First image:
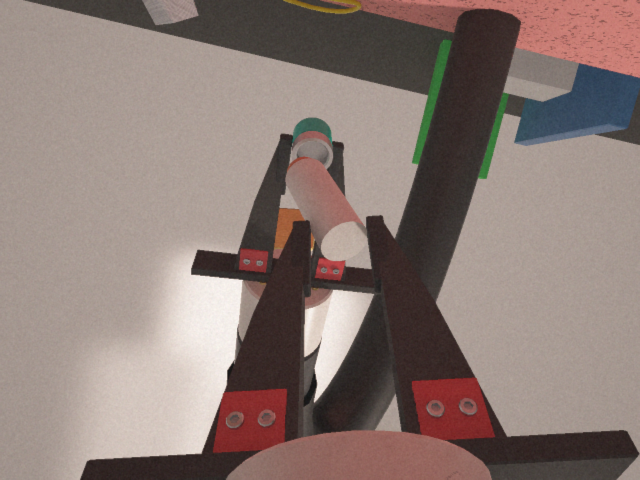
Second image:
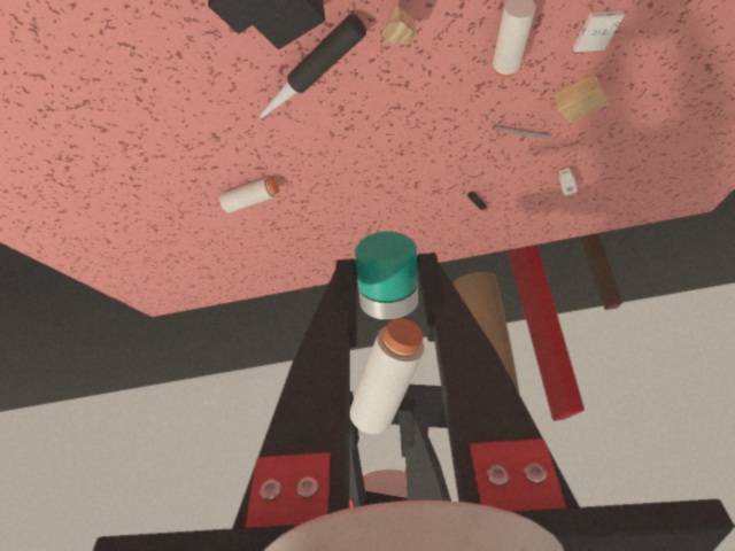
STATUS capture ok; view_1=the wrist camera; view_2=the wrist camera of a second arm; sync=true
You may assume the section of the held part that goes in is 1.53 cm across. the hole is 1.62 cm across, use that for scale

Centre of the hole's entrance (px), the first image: (312, 156)
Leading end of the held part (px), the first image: (301, 170)
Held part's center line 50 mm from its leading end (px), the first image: (339, 233)
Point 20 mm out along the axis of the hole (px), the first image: (312, 178)
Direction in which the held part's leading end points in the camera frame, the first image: [-0.35, -0.61, 0.71]
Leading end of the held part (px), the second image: (405, 332)
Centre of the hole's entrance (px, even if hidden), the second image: (389, 300)
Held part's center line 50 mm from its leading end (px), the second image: (373, 408)
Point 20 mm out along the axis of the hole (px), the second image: (392, 340)
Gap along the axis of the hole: 18 mm
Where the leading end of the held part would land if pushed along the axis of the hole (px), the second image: (403, 295)
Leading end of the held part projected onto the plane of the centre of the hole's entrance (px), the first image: (302, 150)
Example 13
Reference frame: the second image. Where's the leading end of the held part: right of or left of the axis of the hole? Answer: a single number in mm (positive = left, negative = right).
-5
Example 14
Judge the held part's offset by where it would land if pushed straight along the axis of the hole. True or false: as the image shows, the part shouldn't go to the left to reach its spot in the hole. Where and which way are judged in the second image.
False
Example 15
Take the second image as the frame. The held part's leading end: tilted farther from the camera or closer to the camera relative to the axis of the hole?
Closer
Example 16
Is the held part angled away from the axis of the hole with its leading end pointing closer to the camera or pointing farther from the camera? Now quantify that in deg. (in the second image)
Closer, 3°
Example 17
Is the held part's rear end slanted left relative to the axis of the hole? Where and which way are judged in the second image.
Yes
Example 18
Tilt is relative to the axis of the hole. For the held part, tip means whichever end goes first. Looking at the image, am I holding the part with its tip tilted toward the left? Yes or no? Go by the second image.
No
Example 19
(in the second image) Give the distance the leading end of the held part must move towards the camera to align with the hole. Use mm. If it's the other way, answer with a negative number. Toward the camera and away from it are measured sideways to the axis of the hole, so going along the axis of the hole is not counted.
3
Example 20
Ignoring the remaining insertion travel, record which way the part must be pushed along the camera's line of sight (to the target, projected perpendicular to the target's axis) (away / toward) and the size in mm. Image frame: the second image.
Toward, 3 mm
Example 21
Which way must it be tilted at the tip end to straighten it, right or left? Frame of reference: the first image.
right
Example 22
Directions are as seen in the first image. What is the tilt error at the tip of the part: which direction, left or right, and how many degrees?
Left, 19°
